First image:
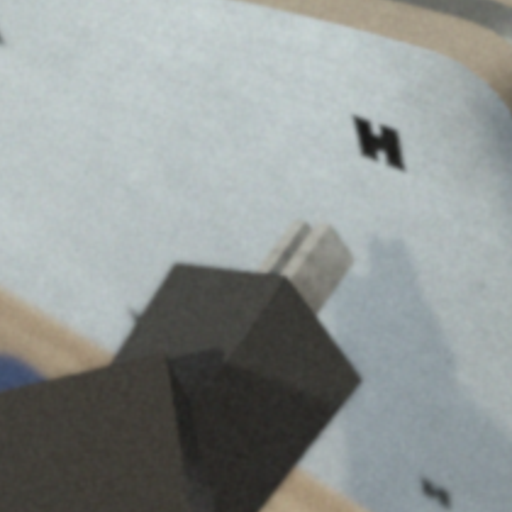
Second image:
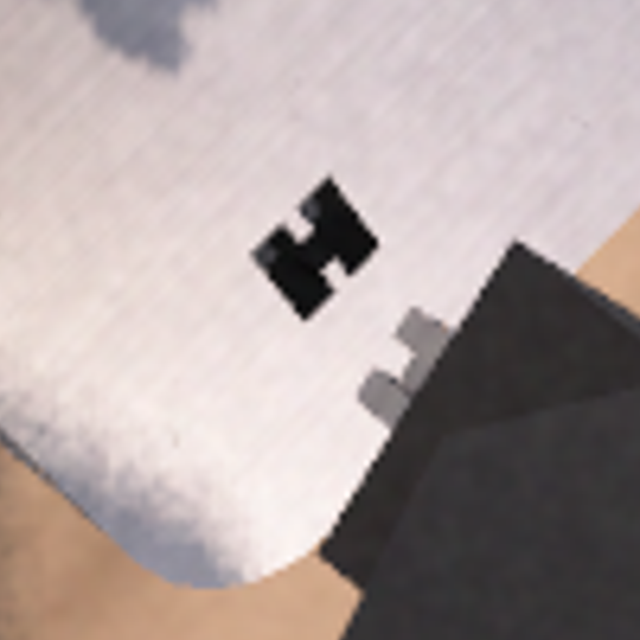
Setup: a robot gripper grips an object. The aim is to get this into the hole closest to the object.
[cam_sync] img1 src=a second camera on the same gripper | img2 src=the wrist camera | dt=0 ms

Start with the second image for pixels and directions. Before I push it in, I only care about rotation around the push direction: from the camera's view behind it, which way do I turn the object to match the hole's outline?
Clockwise

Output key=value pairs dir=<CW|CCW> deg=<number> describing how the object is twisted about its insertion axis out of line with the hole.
dir=CCW deg=18

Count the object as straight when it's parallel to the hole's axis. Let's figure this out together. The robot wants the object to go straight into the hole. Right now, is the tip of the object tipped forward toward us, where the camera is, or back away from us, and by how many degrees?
Back away from us, 7 degrees.

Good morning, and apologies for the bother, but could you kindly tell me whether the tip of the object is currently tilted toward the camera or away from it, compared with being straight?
Away

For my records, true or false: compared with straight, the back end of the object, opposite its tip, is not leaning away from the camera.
True

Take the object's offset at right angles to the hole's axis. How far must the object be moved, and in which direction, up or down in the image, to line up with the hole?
1.7 mm up

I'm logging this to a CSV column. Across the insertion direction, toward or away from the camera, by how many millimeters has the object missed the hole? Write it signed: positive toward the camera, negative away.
1.3

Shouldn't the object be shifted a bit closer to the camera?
No
